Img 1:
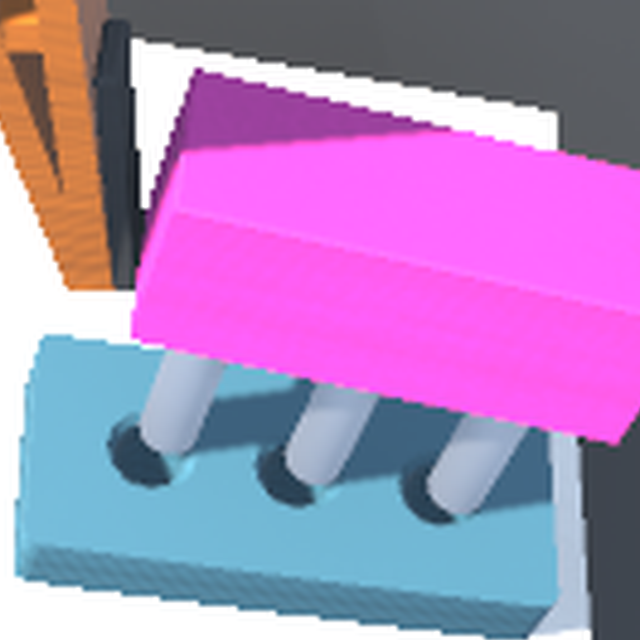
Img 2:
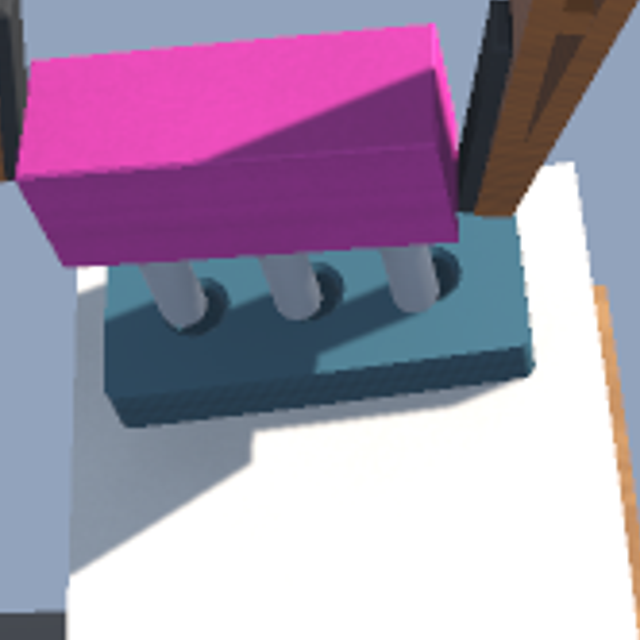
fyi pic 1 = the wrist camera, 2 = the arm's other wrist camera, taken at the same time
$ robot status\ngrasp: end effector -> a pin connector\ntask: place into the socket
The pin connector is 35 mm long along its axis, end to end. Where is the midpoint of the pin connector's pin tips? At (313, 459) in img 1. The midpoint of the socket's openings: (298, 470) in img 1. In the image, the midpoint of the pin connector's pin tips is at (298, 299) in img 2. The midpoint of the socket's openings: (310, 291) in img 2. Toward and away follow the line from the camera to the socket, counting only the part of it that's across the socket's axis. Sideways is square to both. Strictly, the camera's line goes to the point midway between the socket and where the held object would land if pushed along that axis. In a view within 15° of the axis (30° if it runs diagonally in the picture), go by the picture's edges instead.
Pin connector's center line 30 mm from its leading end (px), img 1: (422, 238)
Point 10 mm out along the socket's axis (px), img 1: (331, 406)
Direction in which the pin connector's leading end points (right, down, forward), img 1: [-0.25, 0.57, 0.78]
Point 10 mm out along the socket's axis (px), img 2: (291, 237)
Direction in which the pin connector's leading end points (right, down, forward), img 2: [0.25, 0.54, 0.81]
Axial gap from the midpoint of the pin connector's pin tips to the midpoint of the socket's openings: 0.3 mm
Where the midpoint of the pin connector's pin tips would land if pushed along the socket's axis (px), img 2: (299, 301)
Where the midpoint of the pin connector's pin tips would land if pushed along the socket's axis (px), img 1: (312, 461)

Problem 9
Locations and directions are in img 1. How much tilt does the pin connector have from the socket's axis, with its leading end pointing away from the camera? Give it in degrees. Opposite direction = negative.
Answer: -2

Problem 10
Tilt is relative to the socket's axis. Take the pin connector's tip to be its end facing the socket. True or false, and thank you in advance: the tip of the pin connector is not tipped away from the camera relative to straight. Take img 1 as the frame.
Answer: True

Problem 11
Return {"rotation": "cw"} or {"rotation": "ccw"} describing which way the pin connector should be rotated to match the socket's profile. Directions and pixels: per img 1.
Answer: {"rotation": "ccw"}

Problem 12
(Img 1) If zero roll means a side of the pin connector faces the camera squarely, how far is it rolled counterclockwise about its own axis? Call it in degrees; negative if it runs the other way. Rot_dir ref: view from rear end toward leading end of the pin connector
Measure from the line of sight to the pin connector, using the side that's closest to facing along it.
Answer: +18
